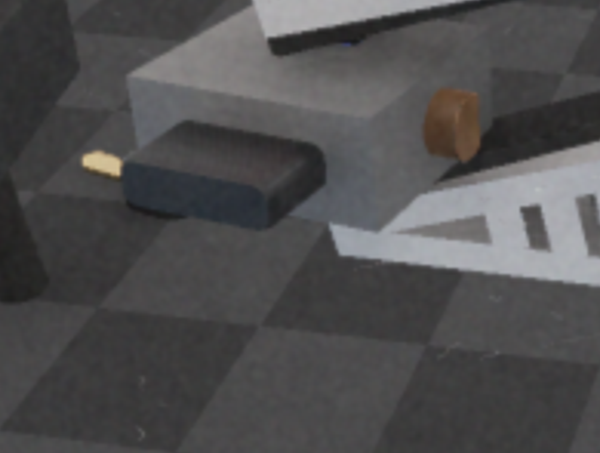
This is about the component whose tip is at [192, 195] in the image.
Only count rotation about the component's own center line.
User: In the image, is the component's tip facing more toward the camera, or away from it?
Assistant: toward

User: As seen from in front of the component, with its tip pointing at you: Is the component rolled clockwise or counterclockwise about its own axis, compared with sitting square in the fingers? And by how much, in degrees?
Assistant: 11 degrees clockwise

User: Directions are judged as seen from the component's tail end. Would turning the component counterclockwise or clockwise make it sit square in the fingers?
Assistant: clockwise

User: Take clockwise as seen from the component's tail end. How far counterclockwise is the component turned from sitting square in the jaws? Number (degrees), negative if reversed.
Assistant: 11
